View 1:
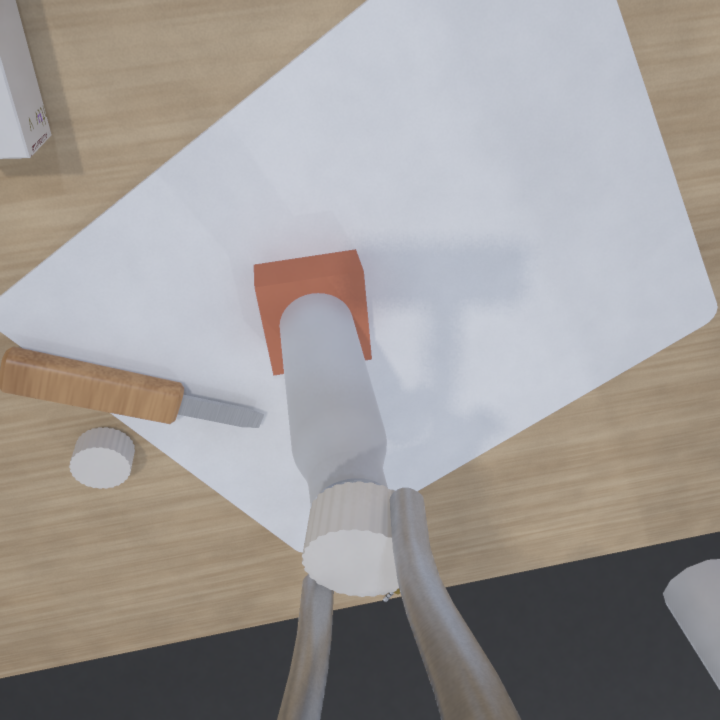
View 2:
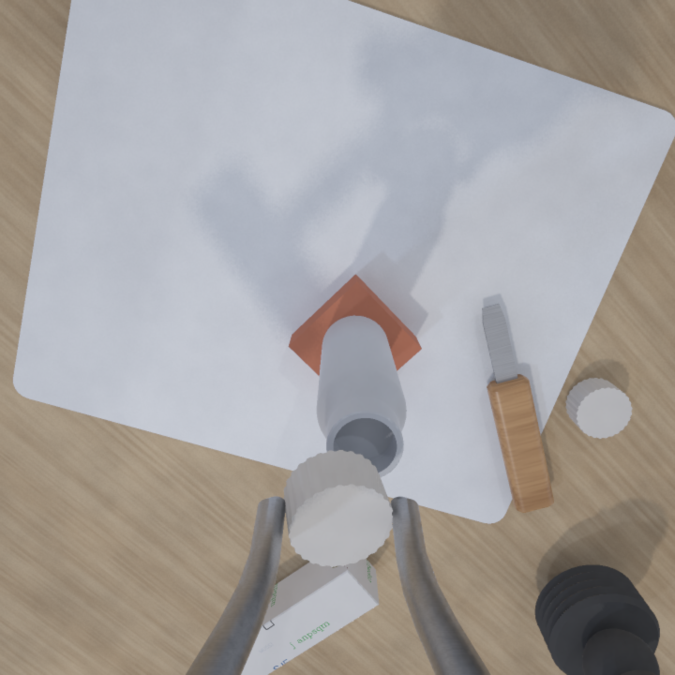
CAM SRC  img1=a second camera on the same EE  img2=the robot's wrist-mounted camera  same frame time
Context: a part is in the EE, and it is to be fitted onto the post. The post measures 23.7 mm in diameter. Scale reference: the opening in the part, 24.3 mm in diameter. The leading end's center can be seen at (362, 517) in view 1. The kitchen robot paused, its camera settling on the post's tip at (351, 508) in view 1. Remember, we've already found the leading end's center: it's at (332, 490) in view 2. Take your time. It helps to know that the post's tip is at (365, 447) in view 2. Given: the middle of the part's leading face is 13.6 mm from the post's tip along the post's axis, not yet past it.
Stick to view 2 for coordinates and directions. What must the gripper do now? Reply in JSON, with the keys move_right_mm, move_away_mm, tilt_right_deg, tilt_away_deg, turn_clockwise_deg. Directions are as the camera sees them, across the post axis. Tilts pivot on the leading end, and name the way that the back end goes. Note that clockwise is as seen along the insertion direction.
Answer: {"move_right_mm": 10.0, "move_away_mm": -6.2, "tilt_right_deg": -10, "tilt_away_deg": -10, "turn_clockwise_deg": 0}
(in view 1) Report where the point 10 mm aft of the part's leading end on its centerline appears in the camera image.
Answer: (359, 549)
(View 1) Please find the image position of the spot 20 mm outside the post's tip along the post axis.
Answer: (362, 565)
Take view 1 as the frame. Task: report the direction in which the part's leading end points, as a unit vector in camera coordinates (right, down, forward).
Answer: [0.07, -0.61, 0.79]
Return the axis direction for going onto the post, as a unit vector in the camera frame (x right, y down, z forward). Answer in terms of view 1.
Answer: [-0.16, -0.57, 0.80]
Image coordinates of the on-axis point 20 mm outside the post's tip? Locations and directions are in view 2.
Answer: (368, 481)
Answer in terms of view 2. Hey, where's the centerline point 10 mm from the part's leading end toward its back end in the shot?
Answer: (338, 515)
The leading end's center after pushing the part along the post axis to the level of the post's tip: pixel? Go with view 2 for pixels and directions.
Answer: (333, 466)
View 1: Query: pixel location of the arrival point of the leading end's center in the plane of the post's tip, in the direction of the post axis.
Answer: (354, 479)
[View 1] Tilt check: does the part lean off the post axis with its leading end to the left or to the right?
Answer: right
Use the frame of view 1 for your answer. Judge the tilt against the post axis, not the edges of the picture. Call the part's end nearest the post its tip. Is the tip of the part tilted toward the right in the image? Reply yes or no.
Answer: yes
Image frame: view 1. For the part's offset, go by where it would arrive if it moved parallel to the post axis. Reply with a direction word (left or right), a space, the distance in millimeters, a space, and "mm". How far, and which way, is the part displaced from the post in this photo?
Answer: right 2.5 mm
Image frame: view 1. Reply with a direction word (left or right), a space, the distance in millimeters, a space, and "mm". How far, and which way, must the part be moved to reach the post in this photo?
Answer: left 2.5 mm
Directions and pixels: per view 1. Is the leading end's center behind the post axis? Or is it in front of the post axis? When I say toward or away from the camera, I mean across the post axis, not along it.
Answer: in front
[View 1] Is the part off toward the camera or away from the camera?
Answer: toward the camera
